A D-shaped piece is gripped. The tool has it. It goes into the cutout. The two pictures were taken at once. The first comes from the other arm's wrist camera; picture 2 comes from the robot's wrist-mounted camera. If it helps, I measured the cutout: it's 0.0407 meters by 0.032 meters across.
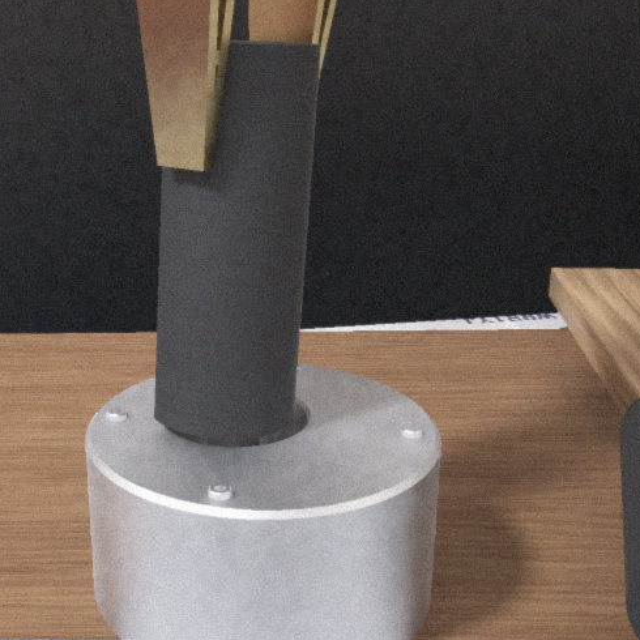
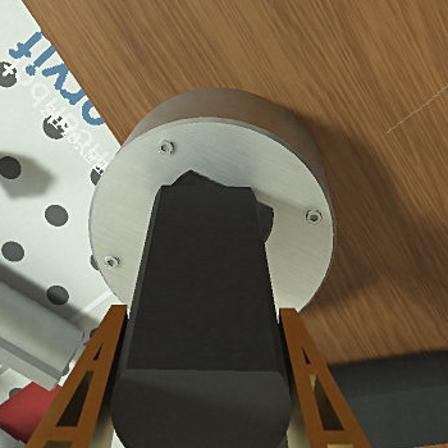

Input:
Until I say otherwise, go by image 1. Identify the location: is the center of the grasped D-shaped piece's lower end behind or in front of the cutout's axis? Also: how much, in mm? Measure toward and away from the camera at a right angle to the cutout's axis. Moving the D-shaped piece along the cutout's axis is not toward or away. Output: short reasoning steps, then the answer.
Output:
Image 1: tip at (221, 411), cutout at (235, 413)
Image 2: tip at (205, 213), cutout at (217, 216)
Let g be the gap along the axis, d the offset away from image 1's camera, and s the offset to the right in image 1
s ≈ -3.8 mm
In image 1 it looks 0.5 mm out along the axis: 0.91 g + 0.42 d = 0.5
In image 2 it looks 0.0 mm out along the axis: 0.43 g - 0.59 d + 0.68 s = 0.0
Solving: g = 1.9 mm, d = -3.0 mm
Final answer: 3.0 mm in front
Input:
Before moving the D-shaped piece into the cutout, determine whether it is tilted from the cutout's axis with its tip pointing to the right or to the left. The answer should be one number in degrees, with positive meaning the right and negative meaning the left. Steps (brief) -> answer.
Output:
Tip at (221, 411)
50 mm back along its center line: (230, 236)
If it were straight, that would be at (219, 239)
The difference has a component of 11.2 px to the right
At about 3.77 px/mm, that's 11.2 / 3.77 = 3.0 mm
Its back end leans asin(3.0 / 50) = 3° that way, so its tip points to the left
Final answer: -3
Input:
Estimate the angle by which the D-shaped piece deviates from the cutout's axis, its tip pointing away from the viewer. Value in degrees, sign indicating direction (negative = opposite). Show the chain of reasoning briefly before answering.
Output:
If it were straight, the D-shaped piece would be seen about 65° from end-on
It's seen about 69° from end-on
Its back end leans 69 - 65 = 4° away from the viewer, so its tip points toward the viewer
Final answer: -4
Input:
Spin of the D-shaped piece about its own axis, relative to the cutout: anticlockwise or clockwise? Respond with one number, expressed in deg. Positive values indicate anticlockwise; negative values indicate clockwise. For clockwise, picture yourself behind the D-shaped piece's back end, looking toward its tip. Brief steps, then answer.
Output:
Across its tip, its midline runs from (176, 398) to (270, 425)
Matched to the cutout, that would run from (192, 394) to (253, 430)
So it's rolled about 24° anticlockwise
Final answer: 24
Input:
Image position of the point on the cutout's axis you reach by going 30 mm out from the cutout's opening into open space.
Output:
(234, 313)
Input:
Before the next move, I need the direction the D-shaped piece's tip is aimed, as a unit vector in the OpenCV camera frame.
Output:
[-0.03, 0.96, 0.29]
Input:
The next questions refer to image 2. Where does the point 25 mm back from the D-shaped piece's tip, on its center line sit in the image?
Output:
(204, 246)
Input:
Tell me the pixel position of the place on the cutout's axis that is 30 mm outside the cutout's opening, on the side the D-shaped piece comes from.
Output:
(210, 254)
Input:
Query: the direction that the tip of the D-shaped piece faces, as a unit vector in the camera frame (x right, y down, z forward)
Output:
[-0.01, -0.35, 0.94]
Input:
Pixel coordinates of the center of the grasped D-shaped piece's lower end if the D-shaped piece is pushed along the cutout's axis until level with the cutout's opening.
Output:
(206, 211)
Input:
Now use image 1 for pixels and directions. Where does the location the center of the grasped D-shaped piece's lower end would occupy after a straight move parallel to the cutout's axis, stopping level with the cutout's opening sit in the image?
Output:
(221, 417)
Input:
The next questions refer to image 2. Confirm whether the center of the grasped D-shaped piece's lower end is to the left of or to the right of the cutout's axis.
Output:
Left
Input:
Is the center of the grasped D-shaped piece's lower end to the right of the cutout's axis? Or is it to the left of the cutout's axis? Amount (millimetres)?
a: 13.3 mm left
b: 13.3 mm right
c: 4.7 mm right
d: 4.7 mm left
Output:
d
